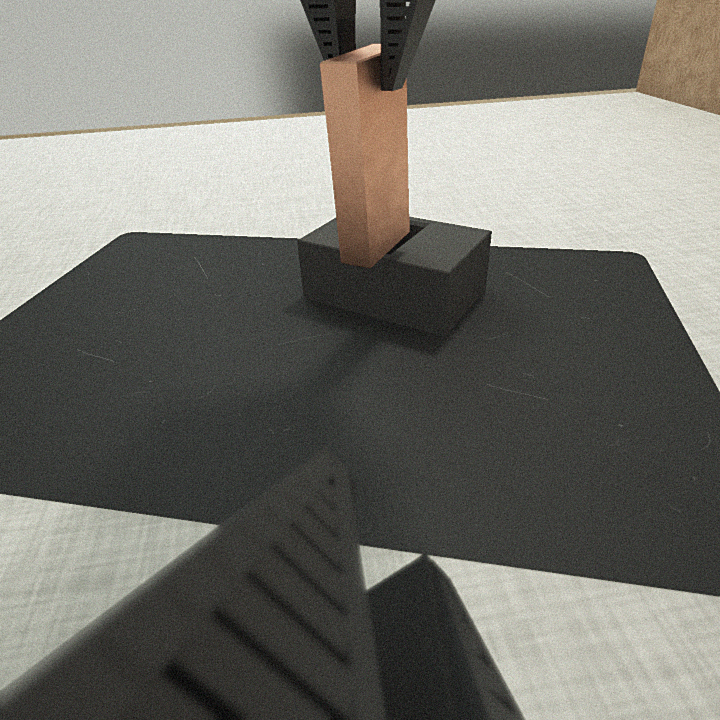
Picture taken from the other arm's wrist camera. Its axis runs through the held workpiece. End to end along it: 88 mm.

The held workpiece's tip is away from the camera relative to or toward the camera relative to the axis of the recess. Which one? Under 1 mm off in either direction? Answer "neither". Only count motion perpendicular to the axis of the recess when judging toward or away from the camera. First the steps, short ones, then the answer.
Tip at x=376, y=247, recess at x=394, y=234
Gap along the axis ≈ 8.1 mm
Pushed straight in, it lands at x=377, y=262
Its miss has a component of 26.7 px toward the camera
Scale that way ≈ 0.74 px/mm
Offset = 26.7 / 0.74 = 36.1 mm
So: Toward
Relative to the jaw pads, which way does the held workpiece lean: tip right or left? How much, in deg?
1° right
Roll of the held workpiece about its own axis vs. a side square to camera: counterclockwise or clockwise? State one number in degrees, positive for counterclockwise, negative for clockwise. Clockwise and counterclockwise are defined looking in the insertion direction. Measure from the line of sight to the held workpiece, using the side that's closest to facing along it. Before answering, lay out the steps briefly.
Across its tip, its midline runs from x=363, y=245 to x=390, y=249
Square to the camera, that would run from x=361, y=248 to x=391, y=246
So it's rolled about 29° clockwise
So: -29
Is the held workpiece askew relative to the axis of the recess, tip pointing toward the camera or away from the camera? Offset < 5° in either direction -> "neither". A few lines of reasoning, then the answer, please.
If it were straight, the held workpiece would be seen about 66° from end-on
It's seen about 65° from end-on
Its back end leans 66 - 65 = 1° toward the camera, so its tip points away from the camera
So: neither
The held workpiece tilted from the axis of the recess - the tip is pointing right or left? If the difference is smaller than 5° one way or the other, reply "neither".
neither
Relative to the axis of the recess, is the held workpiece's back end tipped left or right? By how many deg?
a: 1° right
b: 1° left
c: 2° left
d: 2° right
c
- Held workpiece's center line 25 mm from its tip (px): x=373, y=200
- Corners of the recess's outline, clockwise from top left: x=360, y=246, x=399, y=219, x=425, y=224, x=388, y=252
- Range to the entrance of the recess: 31.9 cm
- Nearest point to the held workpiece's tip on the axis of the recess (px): x=394, y=221
